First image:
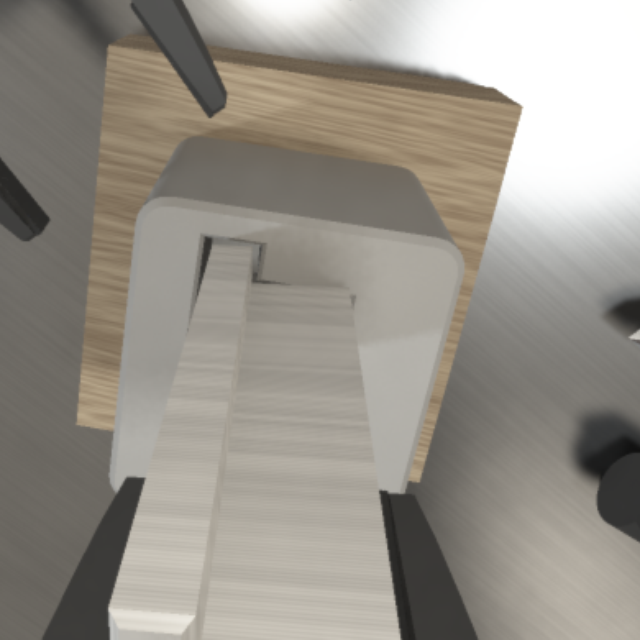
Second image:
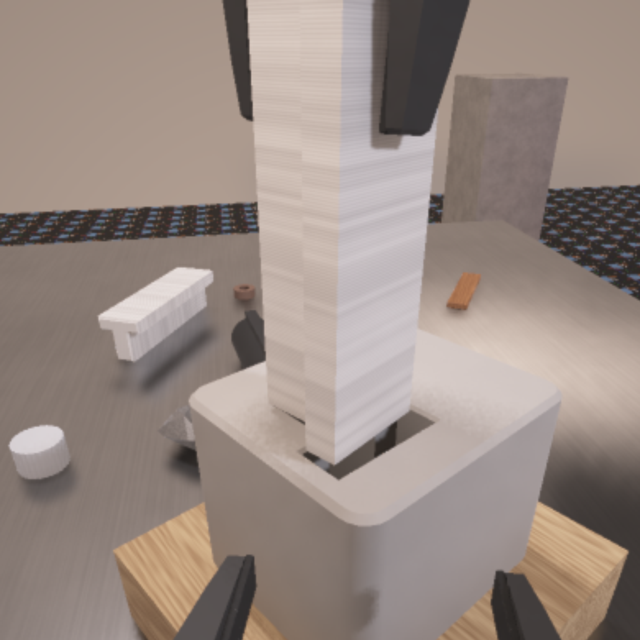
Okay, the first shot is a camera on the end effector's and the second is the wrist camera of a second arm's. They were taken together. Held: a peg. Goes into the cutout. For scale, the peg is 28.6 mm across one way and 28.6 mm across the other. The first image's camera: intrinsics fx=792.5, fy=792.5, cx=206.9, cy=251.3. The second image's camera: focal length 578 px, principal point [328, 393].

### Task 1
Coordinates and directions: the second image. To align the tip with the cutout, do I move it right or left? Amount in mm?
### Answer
Right, 3.6 mm
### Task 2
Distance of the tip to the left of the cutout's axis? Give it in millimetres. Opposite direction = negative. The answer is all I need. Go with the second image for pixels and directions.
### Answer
3.6
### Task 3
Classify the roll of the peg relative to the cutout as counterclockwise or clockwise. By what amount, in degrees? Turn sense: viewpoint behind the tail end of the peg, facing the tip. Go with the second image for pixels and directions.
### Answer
Counterclockwise, 7°
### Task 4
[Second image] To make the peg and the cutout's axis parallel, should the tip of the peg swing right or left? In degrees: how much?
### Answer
Right, 1°
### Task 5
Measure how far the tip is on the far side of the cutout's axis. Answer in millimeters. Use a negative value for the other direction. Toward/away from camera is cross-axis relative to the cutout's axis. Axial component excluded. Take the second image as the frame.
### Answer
-1.0
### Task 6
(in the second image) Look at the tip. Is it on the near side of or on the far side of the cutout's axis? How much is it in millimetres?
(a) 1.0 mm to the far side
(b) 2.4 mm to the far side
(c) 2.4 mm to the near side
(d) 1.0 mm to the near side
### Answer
d
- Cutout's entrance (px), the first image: [269, 319]
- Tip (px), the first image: [279, 307]
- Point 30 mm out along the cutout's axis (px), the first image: [265, 391]
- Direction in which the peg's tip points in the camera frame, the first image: [0.11, -0.36, 0.93]
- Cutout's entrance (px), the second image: [341, 417]
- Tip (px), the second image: [327, 418]
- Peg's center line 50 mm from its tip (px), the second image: [329, 208]
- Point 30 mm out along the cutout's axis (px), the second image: [342, 302]
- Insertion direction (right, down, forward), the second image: [0.01, 0.86, 0.51]
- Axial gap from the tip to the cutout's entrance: 0.4 mm
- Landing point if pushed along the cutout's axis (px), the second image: [327, 419]
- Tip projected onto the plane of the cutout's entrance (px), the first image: [279, 307]
